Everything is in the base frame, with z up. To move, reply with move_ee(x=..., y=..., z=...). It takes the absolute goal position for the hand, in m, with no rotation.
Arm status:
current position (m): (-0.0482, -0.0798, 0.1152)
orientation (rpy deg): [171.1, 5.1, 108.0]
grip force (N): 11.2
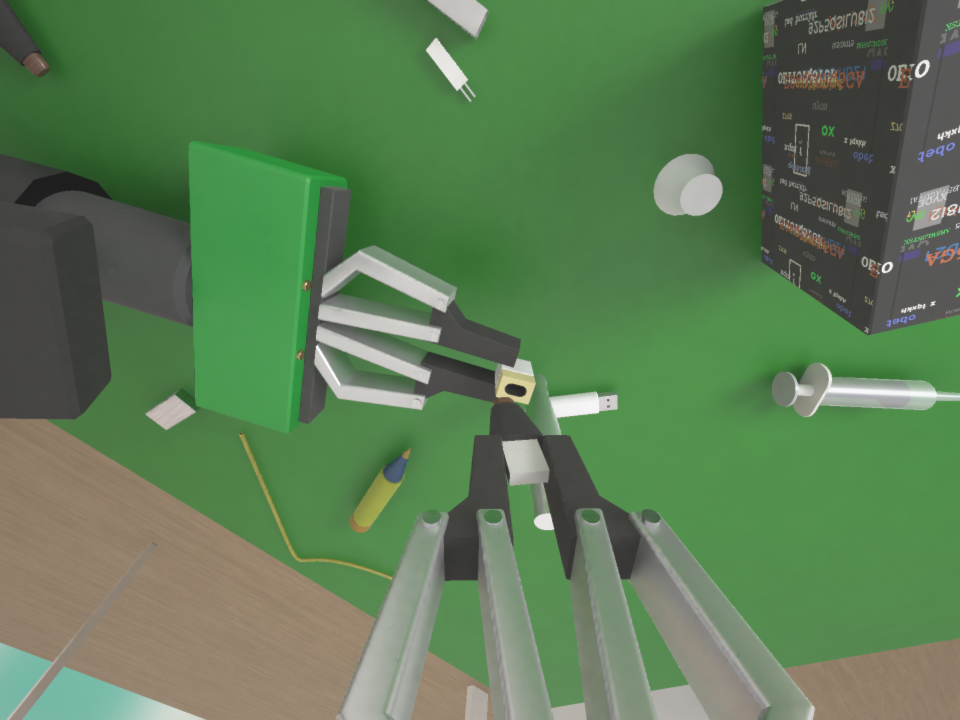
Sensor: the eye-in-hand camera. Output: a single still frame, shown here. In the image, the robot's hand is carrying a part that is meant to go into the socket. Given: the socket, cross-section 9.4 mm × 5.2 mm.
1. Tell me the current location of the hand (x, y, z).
(-0.0482, -0.0798, 0.1152)
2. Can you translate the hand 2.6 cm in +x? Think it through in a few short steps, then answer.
Now at (-0.0482, -0.0798, 0.1152)
Move by (0.0260, 0.0000, 0.0000)
x: -0.0482 + 0.0260 = -0.0222
y: -0.0798 + 0.0000 = -0.0798
z: 0.1152 + 0.0000 = 0.1152
Answer: move_ee(x=-0.0222, y=-0.0798, z=0.1152)
